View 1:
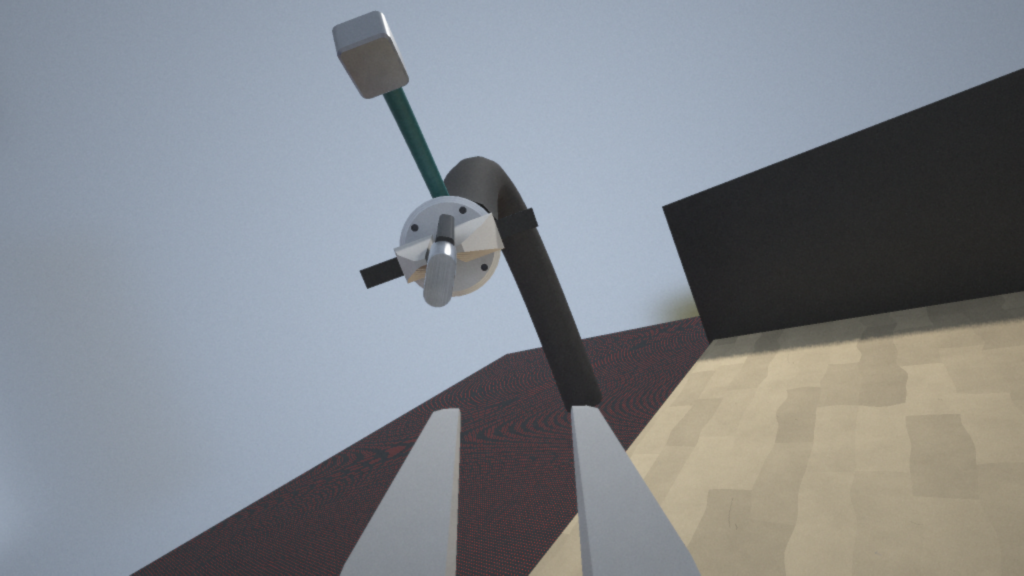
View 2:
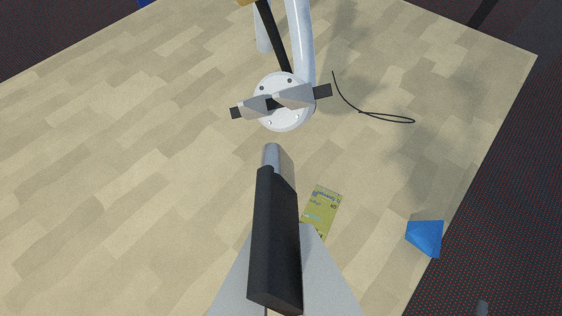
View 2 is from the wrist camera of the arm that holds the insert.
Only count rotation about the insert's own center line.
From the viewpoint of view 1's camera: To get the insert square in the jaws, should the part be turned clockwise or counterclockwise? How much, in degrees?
Counterclockwise, 31 degrees
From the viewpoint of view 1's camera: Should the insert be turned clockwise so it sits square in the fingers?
No
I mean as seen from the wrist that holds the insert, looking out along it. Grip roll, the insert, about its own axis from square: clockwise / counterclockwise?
Counterclockwise
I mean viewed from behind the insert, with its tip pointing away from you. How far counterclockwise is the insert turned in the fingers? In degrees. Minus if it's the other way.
31
